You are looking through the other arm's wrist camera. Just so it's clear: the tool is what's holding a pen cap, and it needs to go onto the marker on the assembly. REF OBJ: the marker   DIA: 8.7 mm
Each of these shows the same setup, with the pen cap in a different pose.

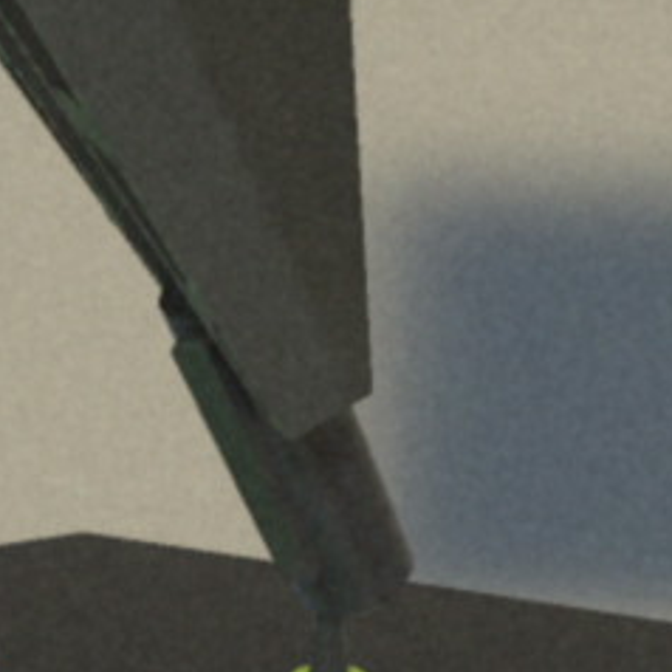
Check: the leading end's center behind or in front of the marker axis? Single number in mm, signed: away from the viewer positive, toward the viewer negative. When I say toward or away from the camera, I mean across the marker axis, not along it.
1
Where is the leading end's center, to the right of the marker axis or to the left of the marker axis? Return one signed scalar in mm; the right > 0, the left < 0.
3

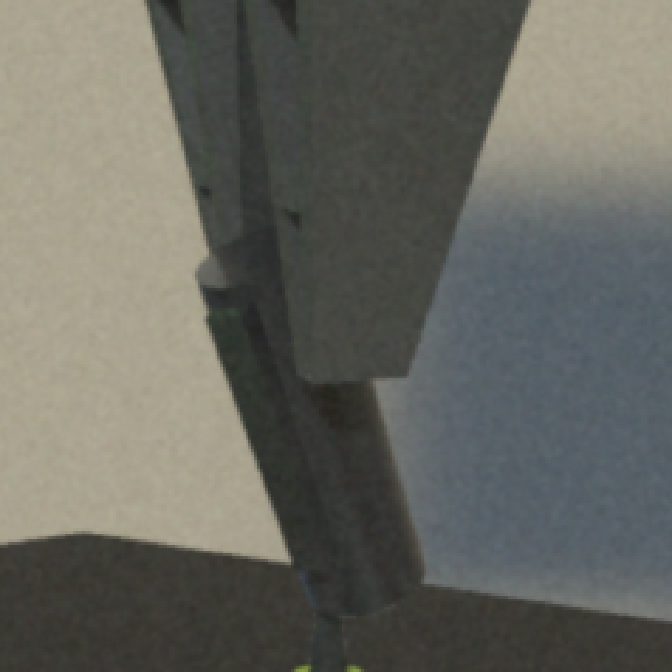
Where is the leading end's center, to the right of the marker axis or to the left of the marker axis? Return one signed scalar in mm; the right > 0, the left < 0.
4

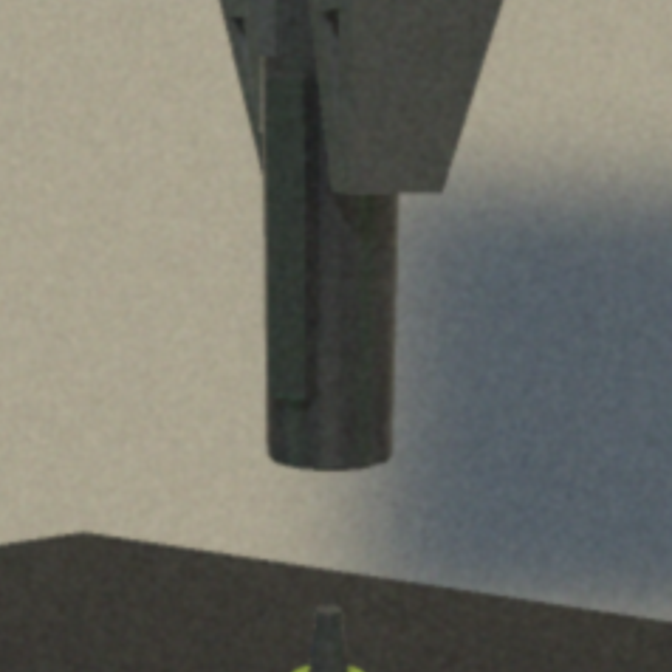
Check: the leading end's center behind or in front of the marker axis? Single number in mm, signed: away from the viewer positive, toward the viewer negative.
0
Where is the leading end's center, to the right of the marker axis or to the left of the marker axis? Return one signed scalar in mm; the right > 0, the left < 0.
0

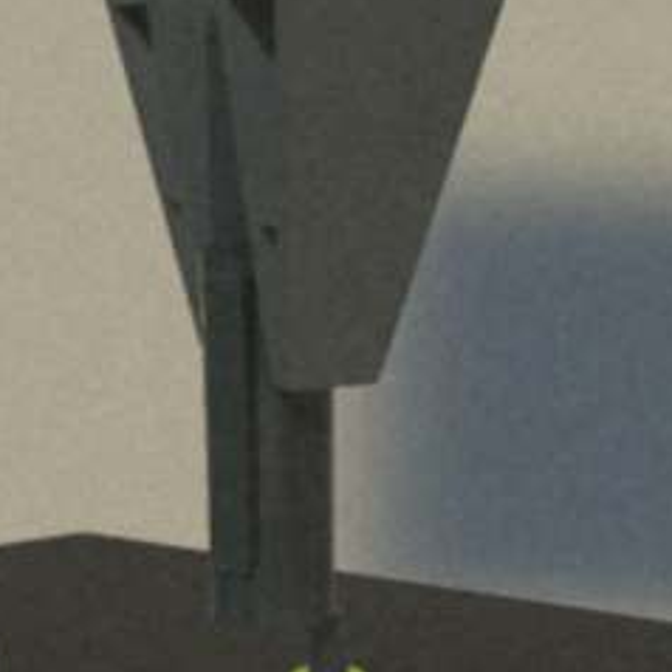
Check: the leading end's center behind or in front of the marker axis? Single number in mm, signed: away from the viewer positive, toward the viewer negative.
-2
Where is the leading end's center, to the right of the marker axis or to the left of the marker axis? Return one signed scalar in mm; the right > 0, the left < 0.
-6

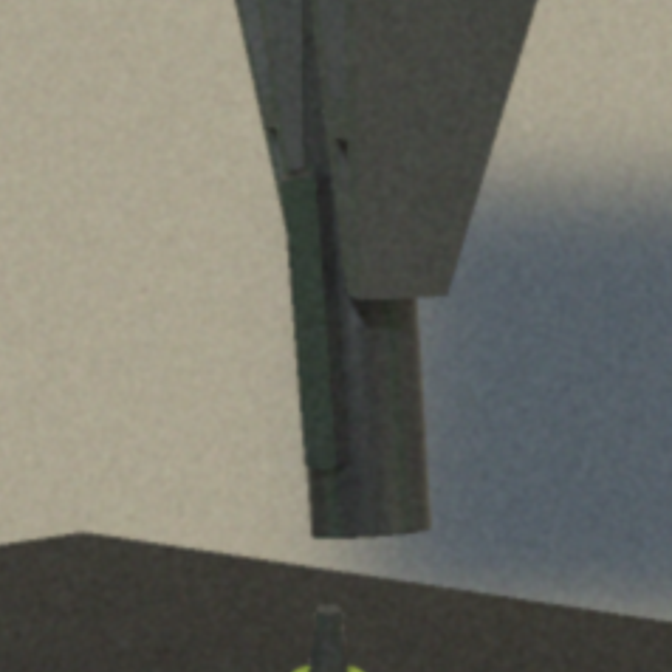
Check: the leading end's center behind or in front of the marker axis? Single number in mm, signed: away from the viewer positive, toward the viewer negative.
3
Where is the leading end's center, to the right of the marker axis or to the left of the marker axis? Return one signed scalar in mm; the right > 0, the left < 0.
4
